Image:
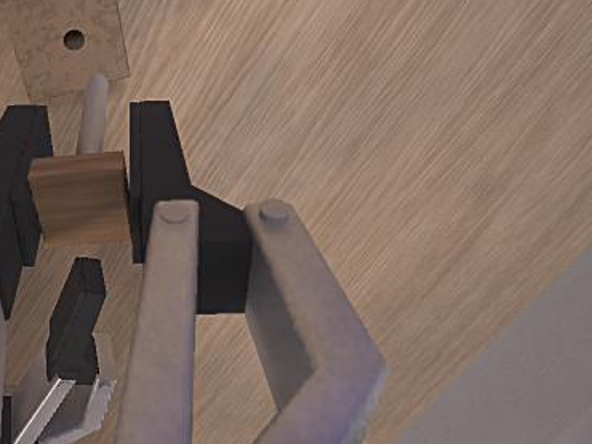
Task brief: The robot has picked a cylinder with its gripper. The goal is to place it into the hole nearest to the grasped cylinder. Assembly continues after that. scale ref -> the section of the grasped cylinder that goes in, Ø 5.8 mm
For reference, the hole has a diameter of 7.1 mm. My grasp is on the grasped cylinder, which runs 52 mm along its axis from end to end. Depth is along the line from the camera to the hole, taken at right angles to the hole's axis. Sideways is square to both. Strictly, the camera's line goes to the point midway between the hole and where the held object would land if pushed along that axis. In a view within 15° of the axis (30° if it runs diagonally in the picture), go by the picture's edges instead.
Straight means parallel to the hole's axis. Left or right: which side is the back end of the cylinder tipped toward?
Left
